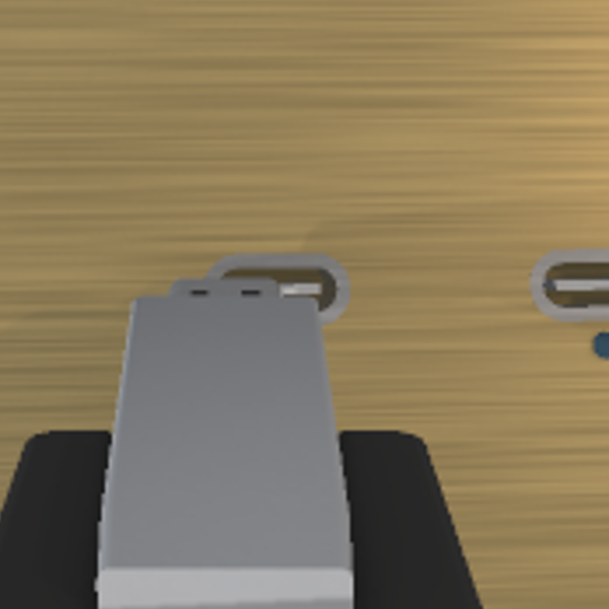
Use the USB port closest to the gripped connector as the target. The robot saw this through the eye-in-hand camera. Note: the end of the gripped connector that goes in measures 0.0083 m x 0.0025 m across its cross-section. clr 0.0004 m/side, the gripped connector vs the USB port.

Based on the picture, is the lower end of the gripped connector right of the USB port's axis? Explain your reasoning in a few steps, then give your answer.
Tip at (225, 292), USB port at (277, 290)
Gap along the axis ≈ 2.0 mm
Pushed straight in, it lands at (223, 292)
Its miss has a component of 54.0 px left
Scale that way ≈ 13.35 px/mm
Offset = 54.0 / 13.35 = 4.0 mm
Answer: no
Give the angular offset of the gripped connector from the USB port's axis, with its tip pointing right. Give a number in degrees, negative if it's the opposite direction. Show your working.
Tip at (225, 292)
30 mm back along its center line: (225, 504)
If it were straight, that would be at (267, 308)
The difference has a component of 40.0 px left
At about 18.15 px/mm, that's 40.0 / 18.15 = 2.2 mm
Its tail end leans asin(2.2 / 30) = 4° that way, so its tip points right
Answer: 4
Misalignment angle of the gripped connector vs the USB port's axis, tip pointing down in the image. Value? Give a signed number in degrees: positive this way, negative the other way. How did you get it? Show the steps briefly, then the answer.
Tip at (225, 292)
30 mm back along its center line: (225, 504)
If it were straight, that would be at (267, 308)
The difference has a component of 200.0 px down in the image
At about 19.19 px/mm, that's 200.0 / 19.19 = 10.4 mm
Its tail end leans asin(10.4 / 30) = 20° that way, so its tip points up in the image
Answer: -20
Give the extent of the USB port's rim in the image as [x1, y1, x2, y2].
[217, 267, 336, 313]
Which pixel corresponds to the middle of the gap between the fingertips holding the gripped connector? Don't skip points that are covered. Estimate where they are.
(225, 453)
